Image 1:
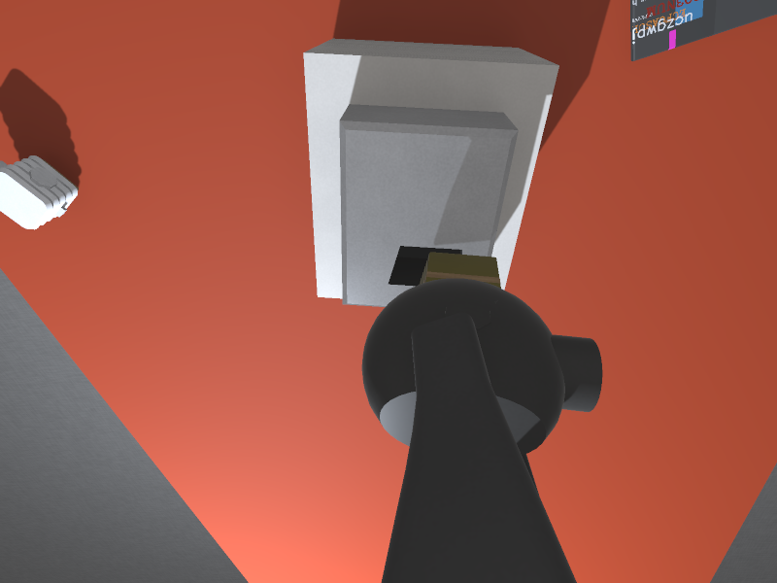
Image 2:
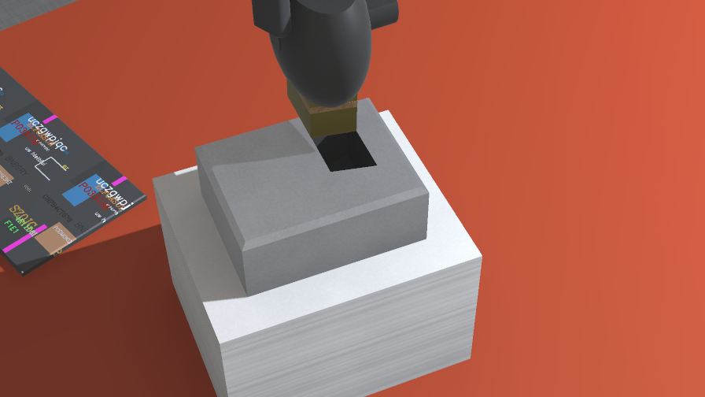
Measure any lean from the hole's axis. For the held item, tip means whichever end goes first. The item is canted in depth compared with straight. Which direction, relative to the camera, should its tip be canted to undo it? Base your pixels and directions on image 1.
Toward the camera
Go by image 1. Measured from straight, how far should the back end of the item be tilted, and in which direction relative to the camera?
2°, away from the camera
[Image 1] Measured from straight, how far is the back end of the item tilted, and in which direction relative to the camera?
2°, toward the camera
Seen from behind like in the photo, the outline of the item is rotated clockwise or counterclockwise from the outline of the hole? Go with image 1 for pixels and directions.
counterclockwise
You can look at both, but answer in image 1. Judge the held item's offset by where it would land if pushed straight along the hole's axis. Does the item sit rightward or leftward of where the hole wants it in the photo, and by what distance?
Rightward, 9.9 mm
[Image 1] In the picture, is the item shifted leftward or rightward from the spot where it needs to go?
It's shifted rightward.
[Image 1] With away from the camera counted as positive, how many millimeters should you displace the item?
1.6 mm
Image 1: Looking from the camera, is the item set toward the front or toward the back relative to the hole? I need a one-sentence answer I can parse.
It is set toward the front.
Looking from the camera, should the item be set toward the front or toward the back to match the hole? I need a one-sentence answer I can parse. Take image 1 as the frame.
It should be set toward the back.
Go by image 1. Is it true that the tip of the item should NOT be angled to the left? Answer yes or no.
no
